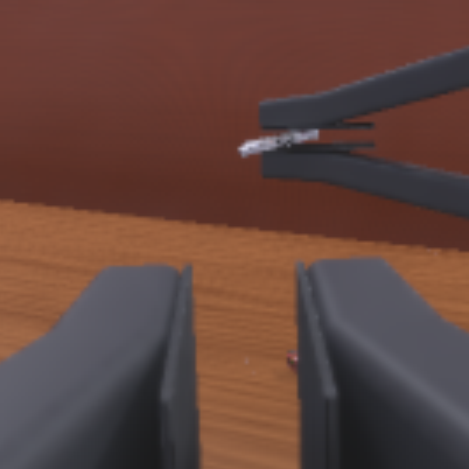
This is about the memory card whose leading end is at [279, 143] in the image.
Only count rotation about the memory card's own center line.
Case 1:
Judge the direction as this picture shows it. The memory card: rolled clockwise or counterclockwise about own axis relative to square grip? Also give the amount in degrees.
counterclockwise, 12.6°
